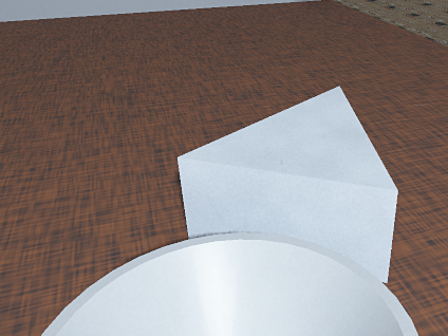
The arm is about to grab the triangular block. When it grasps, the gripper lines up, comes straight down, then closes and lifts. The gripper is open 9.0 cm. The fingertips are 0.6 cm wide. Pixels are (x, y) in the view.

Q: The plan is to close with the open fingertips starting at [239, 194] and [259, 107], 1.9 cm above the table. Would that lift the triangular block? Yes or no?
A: No
